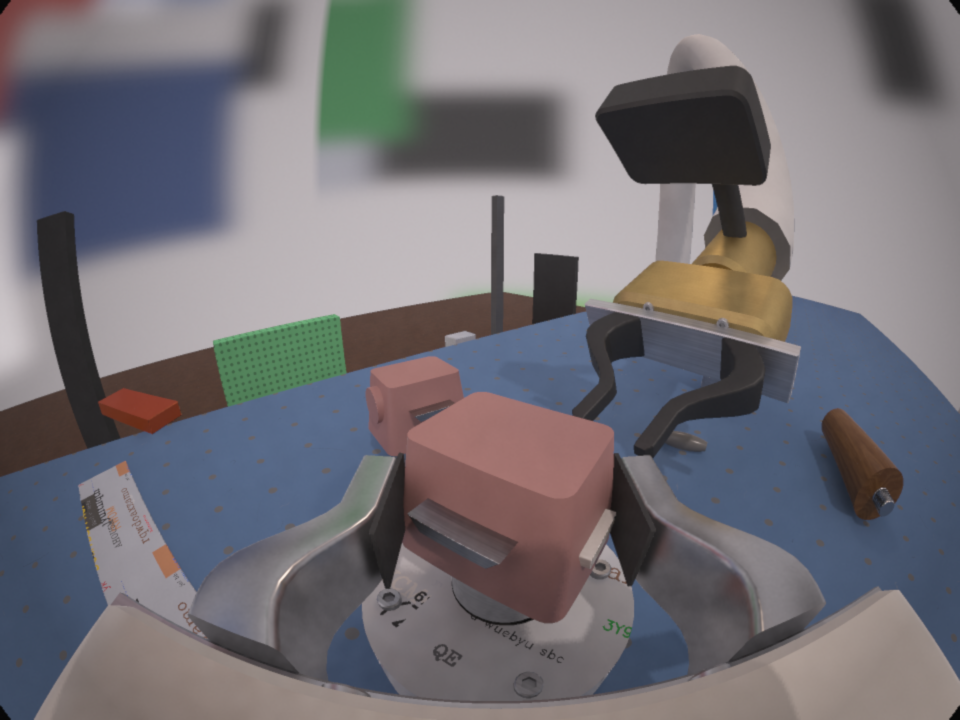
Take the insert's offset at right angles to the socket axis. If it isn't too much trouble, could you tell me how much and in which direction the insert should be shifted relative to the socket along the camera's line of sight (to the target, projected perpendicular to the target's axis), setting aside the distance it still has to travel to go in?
2 mm away from the camera

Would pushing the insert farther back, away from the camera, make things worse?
No

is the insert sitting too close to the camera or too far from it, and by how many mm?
too close to the camera, 2 mm
